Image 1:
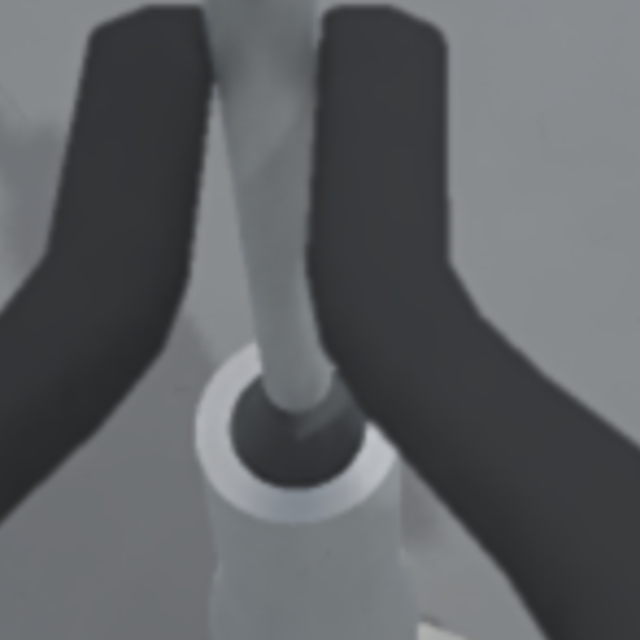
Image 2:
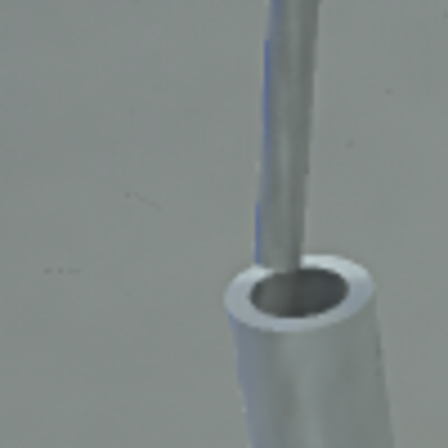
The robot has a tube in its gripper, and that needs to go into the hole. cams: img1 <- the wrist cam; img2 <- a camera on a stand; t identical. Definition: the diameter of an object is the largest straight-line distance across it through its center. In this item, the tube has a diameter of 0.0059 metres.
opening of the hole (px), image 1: [298, 424]
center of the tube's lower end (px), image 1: [297, 377]
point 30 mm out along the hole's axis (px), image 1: [282, 246]
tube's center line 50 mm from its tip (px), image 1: [274, 153]
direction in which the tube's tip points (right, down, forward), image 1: [-0.03, 0.48, 0.87]
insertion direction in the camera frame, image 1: [-0.02, 0.64, 0.77]
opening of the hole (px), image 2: [299, 292]
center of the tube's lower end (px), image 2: [277, 258]
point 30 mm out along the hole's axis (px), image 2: [266, 72]
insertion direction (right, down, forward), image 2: [0.01, 0.79, 0.62]
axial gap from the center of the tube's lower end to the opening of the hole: 4 mm
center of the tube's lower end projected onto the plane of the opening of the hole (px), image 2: [282, 289]
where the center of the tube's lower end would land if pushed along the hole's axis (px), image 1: [298, 400]
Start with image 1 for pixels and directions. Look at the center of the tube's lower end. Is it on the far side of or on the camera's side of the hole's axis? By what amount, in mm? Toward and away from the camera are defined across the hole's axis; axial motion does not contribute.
far side, 2 mm
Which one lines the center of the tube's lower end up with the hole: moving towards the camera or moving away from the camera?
towards
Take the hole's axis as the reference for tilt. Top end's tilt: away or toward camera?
toward
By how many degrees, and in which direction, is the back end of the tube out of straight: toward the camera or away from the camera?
11°, toward the camera
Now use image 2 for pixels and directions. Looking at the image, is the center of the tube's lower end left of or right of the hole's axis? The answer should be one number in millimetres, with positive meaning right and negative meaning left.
-2
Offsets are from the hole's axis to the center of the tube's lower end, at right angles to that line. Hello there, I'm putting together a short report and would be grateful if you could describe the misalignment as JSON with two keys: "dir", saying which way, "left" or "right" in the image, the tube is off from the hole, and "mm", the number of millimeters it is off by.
{"dir": "left", "mm": 2}
